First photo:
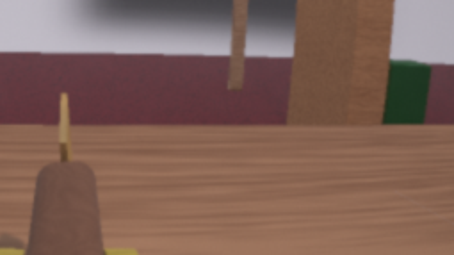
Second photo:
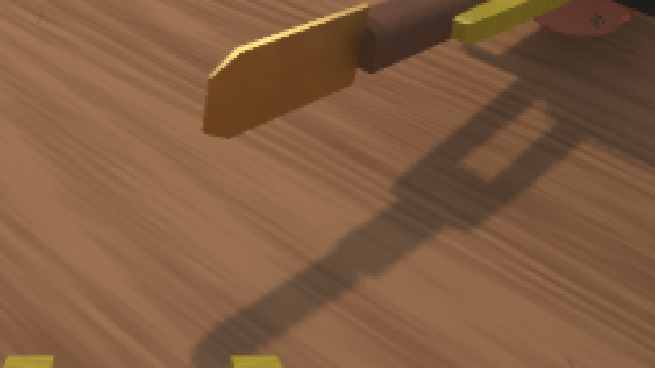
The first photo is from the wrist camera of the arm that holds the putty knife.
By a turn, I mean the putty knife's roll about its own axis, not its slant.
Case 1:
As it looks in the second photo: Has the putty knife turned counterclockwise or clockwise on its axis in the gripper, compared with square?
clockwise
